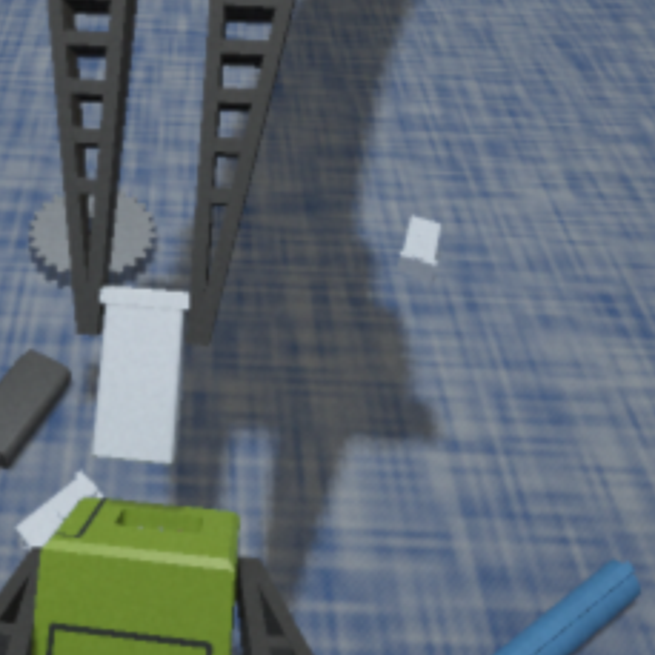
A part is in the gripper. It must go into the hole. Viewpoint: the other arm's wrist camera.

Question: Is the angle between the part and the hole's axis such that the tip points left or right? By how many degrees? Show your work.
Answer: Tip at [135, 455]
20 mm back along its center line: [146, 316]
If it were straight, that would be at [146, 316]
The difference has a component of 0.0 px right
At about 6.42 px/mm, that's 0.0 / 6.42 = 0.0 mm
Its tail end leans asin(0.0 / 20) = 0° that way
Final answer: 0°
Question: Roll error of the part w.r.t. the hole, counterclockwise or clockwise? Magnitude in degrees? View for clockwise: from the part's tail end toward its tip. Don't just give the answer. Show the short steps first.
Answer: Across its tip, its midline runs from [96, 451] to [174, 459]
Matched to the hole, that would run from [96, 451] to [174, 459]
So it's rolled about 0°
Final answer: 0°
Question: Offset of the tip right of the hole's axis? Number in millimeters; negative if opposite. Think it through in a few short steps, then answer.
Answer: Tip at [135, 455], hole at [160, 520]
Gap along the axis ≈ 8.9 mm
Pushed straight in, it lands at [129, 520]
Its miss has a component of 30.3 px left
Scale that way ≈ 6.72 px/mm
Offset = 30.3 / 6.72 = 4.5 mm
Final answer: -4.5
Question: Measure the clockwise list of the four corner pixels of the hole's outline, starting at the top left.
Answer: [123, 508], [204, 516], [200, 534], [113, 524]
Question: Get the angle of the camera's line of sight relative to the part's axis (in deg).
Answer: 79°
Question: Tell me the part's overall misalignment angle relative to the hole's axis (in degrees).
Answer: 0°
